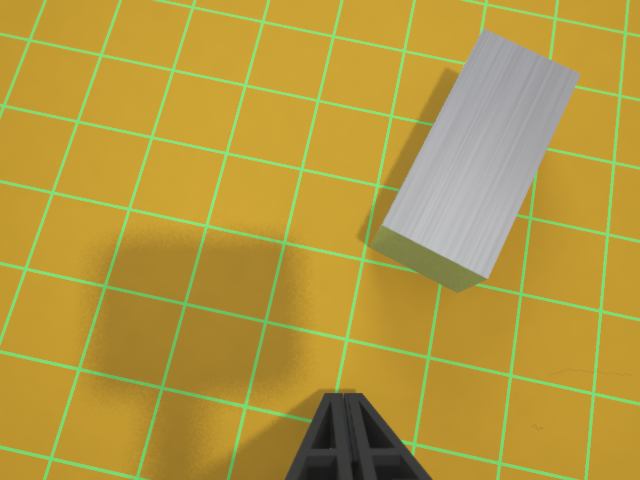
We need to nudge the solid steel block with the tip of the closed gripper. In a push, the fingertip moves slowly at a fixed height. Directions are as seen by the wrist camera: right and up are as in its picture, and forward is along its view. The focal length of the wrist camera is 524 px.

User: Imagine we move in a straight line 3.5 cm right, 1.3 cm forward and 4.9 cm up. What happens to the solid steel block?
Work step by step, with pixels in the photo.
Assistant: The push goes from (343, 415) to (464, 229).
In the photo, it goes mostly up.
The center of mass is at (470, 164). Projected to the push's height, it's at (462, 174).
The push's line passes right of the center of mass.
Pushing up, right of the center of mass, turns it counterclockwise.
Answer: It slides, and turns counterclockwise by about 15° (seen from above).

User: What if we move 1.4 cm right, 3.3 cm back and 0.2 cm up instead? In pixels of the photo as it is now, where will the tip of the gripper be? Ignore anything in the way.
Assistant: (421, 463)

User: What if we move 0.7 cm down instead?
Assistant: (343, 440)
